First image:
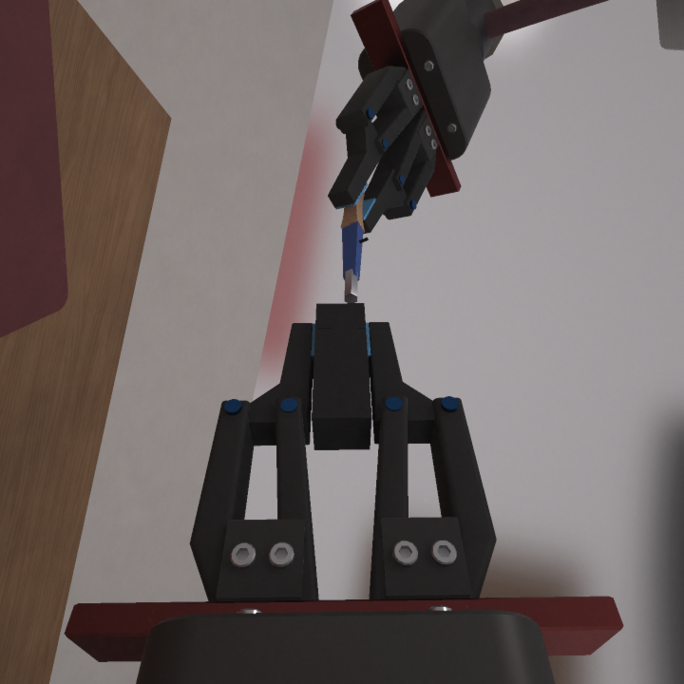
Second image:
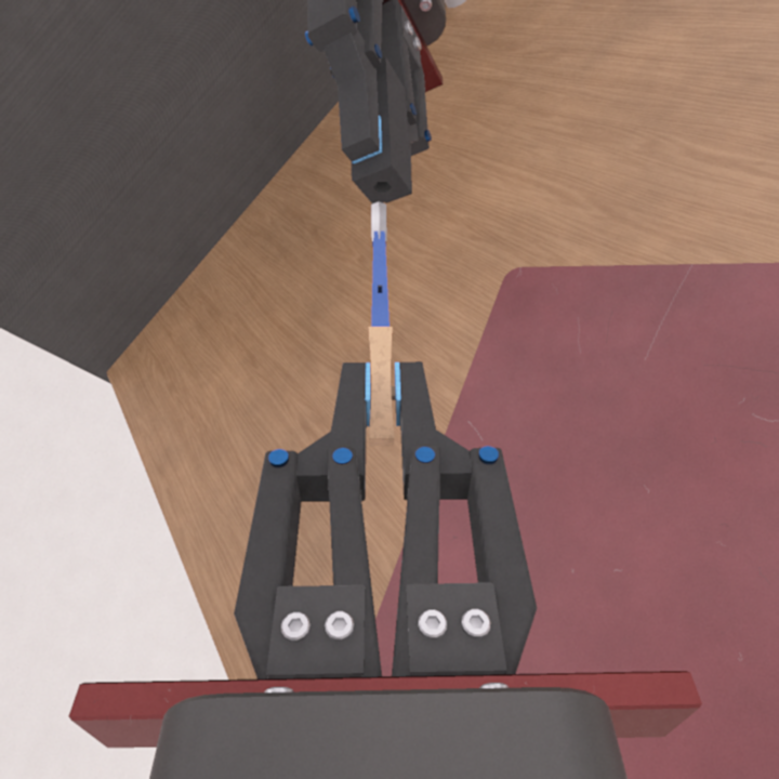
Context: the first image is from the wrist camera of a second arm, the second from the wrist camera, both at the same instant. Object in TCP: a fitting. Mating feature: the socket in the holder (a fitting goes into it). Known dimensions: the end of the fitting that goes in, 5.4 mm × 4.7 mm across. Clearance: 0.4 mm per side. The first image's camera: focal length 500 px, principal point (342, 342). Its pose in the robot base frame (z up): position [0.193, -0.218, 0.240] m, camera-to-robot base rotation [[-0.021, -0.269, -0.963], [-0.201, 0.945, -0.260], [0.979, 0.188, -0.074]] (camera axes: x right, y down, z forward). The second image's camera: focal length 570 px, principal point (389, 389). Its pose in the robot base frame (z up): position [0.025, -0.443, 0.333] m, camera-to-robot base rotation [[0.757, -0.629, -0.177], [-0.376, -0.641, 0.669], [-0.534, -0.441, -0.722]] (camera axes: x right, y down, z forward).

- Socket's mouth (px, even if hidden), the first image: (340, 319)
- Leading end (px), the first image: (350, 298)
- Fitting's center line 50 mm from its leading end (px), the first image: (352, 224)
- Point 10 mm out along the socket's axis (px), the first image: (340, 300)
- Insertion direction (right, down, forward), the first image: [0.01, 0.70, -0.72]
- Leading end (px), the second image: (378, 207)
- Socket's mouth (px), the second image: (382, 187)
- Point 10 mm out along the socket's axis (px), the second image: (383, 211)
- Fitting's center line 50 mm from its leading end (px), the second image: (380, 344)
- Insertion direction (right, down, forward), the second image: [-0.04, -0.94, 0.34]
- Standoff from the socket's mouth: 10.6 mm
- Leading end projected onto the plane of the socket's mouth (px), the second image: (377, 180)
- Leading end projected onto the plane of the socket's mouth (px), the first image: (351, 318)
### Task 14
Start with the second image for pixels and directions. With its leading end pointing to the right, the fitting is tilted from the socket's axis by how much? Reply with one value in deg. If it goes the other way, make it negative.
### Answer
+1
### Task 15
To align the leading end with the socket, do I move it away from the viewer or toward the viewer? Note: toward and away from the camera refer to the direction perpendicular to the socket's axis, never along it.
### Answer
Away
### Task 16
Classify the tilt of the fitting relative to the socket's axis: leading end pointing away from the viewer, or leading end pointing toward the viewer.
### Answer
Away
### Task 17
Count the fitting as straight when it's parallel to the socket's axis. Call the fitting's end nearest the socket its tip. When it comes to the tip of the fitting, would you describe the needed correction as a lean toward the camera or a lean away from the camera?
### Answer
Toward
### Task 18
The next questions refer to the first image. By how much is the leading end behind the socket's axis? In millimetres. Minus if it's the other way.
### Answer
-0.2
